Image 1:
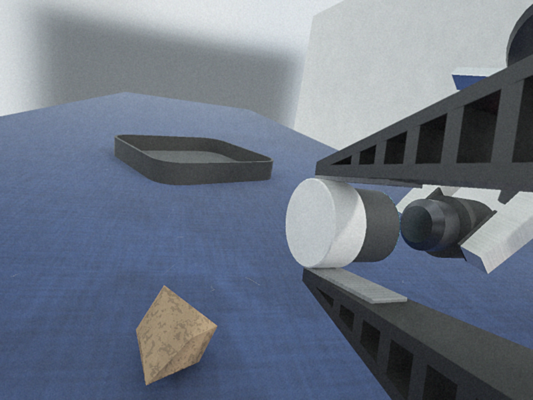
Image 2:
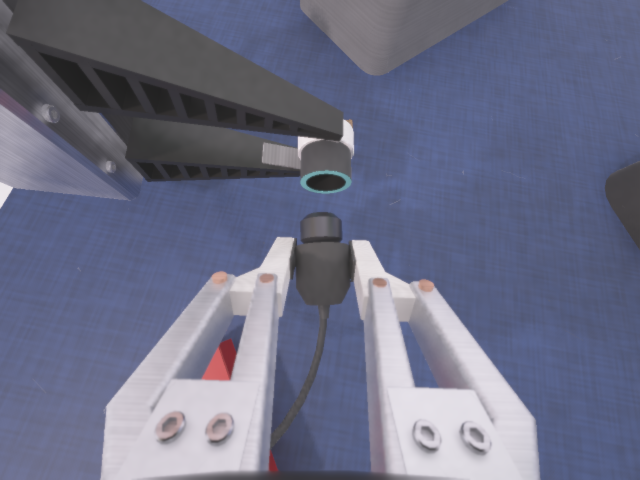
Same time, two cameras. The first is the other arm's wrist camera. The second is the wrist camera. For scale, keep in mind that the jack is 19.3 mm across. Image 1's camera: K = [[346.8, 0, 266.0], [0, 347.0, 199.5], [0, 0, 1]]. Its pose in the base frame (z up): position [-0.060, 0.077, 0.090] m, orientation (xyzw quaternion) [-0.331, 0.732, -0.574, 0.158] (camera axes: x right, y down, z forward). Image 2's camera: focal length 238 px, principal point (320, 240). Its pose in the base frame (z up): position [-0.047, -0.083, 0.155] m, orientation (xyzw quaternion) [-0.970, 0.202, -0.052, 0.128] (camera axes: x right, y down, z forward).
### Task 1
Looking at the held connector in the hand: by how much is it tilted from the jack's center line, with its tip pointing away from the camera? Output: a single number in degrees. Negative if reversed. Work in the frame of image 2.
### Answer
-2
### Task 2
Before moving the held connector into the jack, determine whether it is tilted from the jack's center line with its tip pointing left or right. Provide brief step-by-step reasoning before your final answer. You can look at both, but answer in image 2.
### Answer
Tip at (320, 216)
30 mm back along its center line: (323, 282)
If it were straight, that would be at (320, 282)
The difference has a component of 2.4 px right
At about 2.31 px/mm, that's 2.4 / 2.31 = 1.0 mm
Its tail end leans asin(1.0 / 30) = 2° that way, so its tip points left
Answer: left
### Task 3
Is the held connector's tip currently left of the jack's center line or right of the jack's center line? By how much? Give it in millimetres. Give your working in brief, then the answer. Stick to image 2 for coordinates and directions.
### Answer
Tip at (320, 216), jack at (325, 183)
Gap along the axis ≈ 17.4 mm
Pushed straight in, it lands at (320, 180)
Its miss has a component of 5.1 px left
Scale that way ≈ 2.1 px/mm
Offset = 5.1 / 2.1 = 2.4 mm
Answer: left, 2.4 mm
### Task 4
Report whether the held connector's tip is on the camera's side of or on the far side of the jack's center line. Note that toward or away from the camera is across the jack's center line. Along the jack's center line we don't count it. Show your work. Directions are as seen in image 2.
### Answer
Image 2: tip at (320, 216), jack at (325, 183)
Image 1: tip at (415, 224), jack at (372, 225)
Let g be the gap along the axis, d the offset away from image 2's camera, and s the offset to the right in image 2
s ≈ -2.4 mm
In image 2 it looks 14.6 mm out along the axis: 0.9 g + 0.43 d = 14.6
In image 1 it looks -1.4 mm across the axis (down is positive): 0.91 d - 0.41 s = -1.4
Solving: g = 17.5 mm, d = -2.6 mm
Answer: camera's side
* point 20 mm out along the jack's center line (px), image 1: (413, 227)
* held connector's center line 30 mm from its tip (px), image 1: (465, 228)
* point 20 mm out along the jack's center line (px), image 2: (325, 223)
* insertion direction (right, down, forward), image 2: [0.00, -0.98, 0.21]
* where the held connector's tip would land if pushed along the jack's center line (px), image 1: (379, 221)
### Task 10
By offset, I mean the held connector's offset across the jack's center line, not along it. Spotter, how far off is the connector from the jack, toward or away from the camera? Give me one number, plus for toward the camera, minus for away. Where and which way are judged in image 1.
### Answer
+3.3 mm
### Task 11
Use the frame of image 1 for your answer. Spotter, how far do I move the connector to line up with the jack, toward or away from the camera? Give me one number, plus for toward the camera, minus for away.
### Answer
-3.3 mm
